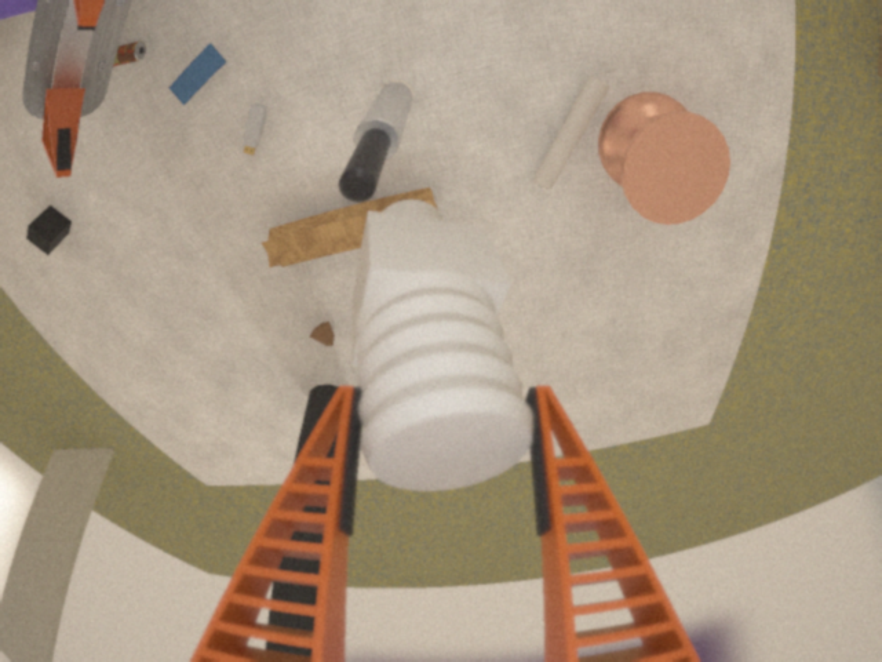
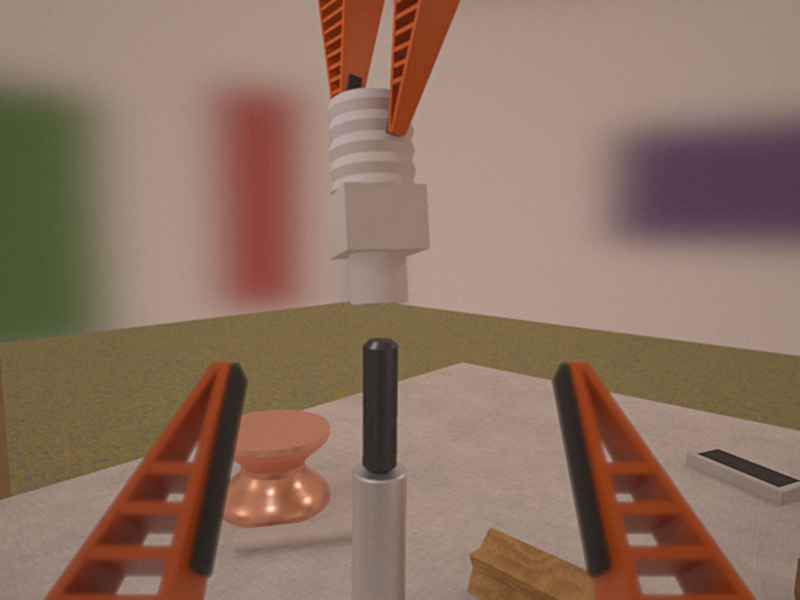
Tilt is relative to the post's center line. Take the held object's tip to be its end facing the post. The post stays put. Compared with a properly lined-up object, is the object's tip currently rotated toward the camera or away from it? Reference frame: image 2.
The tip is rotated 8.6° toward the camera.
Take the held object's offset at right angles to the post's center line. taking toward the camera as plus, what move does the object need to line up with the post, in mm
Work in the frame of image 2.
+21.0 mm
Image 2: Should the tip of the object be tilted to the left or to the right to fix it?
The tip should be tilted to the left.
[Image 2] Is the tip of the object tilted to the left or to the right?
The tip is tilted to the right.
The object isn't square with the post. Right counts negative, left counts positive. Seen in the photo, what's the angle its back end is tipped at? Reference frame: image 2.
3.5°
